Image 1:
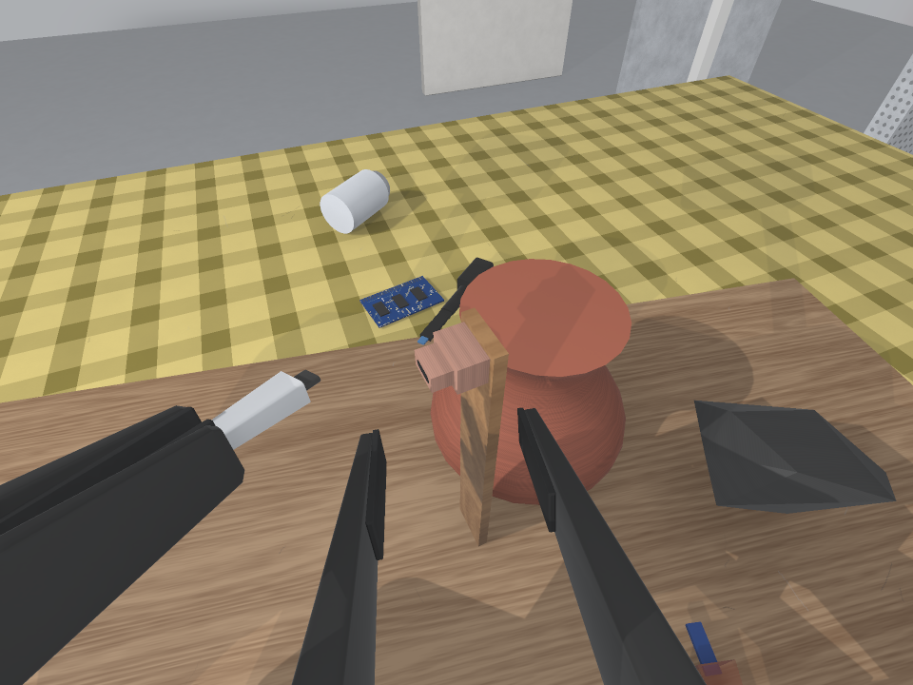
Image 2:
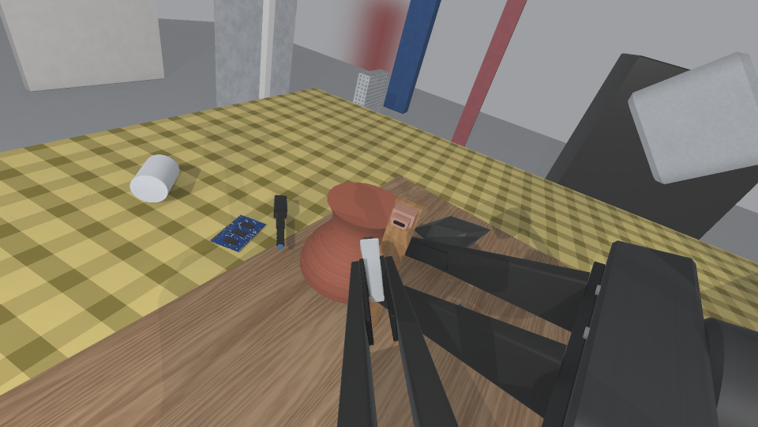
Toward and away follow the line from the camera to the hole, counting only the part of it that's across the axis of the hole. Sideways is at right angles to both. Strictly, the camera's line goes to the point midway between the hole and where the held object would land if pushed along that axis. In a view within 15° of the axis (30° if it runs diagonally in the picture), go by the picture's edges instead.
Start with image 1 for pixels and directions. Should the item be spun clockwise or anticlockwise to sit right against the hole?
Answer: clockwise
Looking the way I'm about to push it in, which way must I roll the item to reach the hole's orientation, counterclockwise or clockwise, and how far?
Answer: Clockwise, 17°.
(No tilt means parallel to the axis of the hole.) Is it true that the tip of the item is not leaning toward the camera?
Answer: Yes
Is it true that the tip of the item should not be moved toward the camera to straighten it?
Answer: No
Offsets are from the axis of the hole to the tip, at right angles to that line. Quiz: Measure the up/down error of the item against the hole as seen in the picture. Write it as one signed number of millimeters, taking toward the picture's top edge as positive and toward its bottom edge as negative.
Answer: +8.4 mm
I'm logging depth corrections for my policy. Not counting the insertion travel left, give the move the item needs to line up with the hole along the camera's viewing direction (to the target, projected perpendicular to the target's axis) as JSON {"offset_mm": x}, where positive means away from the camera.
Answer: {"offset_mm": -6.3}
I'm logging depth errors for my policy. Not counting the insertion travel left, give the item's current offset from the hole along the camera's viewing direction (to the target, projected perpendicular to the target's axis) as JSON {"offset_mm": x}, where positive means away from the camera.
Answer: {"offset_mm": 6.3}
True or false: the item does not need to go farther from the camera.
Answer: True
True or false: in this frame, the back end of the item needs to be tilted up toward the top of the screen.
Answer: True
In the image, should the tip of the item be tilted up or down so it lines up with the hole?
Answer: down
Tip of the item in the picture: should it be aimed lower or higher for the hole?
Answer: lower
